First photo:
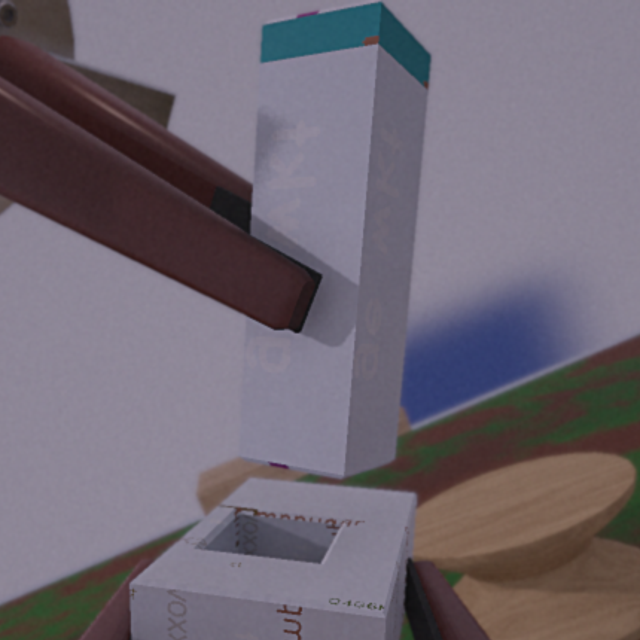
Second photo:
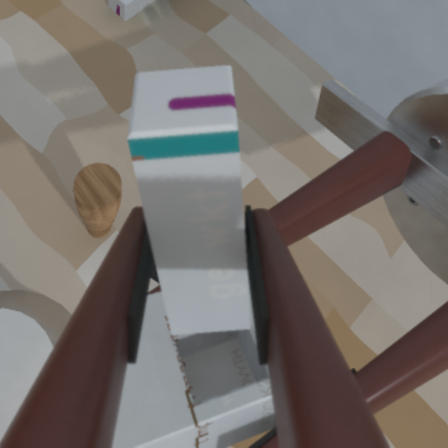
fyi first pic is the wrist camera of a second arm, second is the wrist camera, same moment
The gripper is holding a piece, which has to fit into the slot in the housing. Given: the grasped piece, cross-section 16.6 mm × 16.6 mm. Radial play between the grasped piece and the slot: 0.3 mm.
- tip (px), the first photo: [318, 462]
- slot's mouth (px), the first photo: [275, 532]
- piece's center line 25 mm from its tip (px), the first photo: [331, 285]
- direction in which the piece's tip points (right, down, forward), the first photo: [-0.07, 0.98, 0.16]
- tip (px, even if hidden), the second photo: [210, 297]
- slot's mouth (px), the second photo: [218, 351]
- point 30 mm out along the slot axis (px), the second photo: [220, 271]
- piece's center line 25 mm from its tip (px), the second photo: [200, 225]
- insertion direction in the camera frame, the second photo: [-0.01, 0.80, 0.60]
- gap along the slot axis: 12 mm
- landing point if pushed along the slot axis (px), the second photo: [209, 325]
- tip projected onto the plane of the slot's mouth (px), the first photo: [316, 537]
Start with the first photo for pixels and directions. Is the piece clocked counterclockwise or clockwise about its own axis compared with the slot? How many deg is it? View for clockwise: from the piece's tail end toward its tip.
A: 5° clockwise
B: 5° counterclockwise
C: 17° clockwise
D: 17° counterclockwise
C
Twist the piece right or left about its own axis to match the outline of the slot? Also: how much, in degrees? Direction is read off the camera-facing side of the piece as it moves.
17° right
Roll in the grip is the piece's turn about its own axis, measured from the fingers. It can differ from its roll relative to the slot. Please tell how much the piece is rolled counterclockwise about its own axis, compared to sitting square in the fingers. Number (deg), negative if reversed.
2
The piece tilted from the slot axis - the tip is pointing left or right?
left
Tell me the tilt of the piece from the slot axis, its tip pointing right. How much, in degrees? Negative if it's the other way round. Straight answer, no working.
-2
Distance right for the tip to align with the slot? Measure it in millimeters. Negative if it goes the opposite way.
-6
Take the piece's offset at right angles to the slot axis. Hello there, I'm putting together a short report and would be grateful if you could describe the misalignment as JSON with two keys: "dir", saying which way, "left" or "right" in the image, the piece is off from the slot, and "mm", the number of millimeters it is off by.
{"dir": "right", "mm": 6}
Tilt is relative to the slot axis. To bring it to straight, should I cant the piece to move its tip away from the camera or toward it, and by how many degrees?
Tip away from the camera, 4°
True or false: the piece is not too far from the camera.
True
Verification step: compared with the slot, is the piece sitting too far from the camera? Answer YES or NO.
NO
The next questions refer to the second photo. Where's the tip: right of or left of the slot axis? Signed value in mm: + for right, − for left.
-2
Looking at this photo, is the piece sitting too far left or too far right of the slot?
It's sitting too far left.
